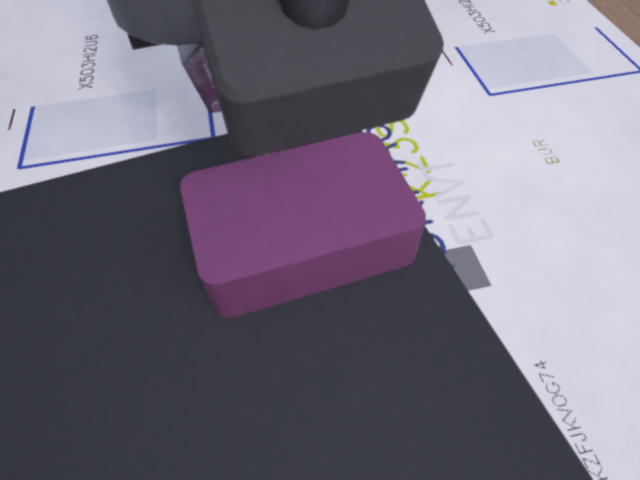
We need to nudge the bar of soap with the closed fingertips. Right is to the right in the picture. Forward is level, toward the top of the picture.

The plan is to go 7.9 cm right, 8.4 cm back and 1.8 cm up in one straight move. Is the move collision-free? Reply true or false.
false
